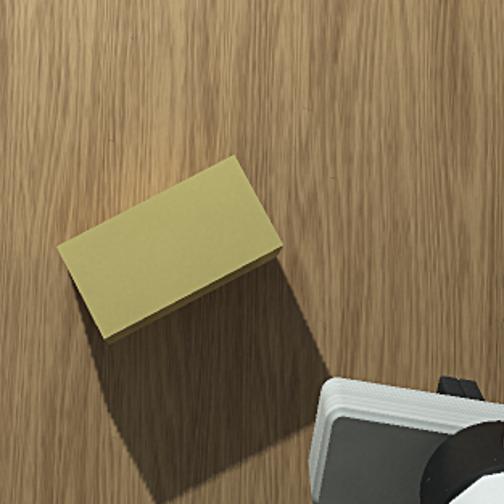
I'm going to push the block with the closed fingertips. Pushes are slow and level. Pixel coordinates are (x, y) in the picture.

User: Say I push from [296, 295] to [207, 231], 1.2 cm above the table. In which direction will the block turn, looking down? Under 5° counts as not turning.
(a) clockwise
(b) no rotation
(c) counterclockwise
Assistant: c
